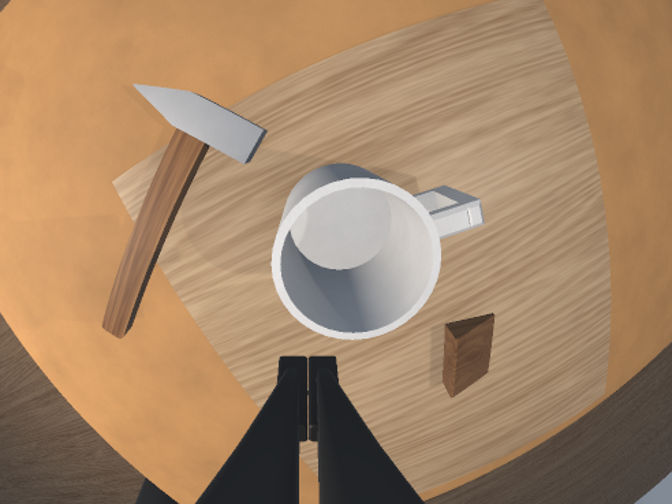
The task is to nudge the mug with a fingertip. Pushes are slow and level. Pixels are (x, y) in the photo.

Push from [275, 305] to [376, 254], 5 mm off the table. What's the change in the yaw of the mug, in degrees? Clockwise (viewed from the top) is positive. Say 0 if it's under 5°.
-44

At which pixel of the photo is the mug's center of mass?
[358, 231]

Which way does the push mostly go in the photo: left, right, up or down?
right
